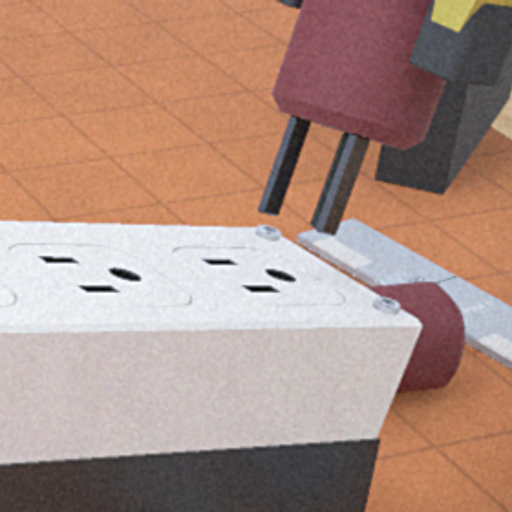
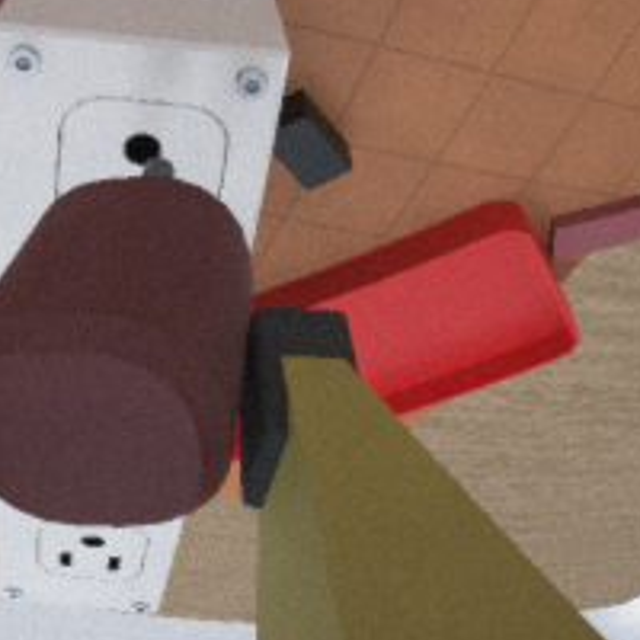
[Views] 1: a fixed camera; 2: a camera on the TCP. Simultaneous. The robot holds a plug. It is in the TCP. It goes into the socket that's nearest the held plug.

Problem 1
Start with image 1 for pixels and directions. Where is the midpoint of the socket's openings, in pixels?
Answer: (259, 275)

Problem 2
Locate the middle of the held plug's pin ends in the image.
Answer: (307, 226)

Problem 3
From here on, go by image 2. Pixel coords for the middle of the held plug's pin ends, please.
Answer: (165, 205)

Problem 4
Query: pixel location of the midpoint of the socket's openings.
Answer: (139, 179)

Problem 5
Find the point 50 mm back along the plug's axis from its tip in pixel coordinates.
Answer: (90, 407)

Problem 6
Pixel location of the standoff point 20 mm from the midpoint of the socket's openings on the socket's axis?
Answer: (132, 253)

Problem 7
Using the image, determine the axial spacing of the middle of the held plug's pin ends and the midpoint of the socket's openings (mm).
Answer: 12 mm

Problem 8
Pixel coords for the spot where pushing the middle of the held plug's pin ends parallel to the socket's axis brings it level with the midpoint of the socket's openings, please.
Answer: (167, 164)

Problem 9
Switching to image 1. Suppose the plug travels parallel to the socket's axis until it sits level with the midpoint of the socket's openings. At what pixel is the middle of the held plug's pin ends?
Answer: (286, 284)

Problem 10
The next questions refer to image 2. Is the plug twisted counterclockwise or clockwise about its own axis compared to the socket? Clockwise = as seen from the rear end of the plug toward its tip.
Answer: Counterclockwise

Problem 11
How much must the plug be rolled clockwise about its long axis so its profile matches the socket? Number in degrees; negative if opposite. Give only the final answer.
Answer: 16

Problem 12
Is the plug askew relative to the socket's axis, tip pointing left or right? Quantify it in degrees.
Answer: Right, 8°

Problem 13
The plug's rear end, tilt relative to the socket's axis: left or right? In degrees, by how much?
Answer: Left, 8°

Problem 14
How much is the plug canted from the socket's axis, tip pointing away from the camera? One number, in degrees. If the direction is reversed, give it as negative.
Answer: 10

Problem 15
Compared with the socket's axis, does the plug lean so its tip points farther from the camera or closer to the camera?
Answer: Farther

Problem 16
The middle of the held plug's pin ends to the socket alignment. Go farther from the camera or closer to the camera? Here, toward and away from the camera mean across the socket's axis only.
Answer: Farther
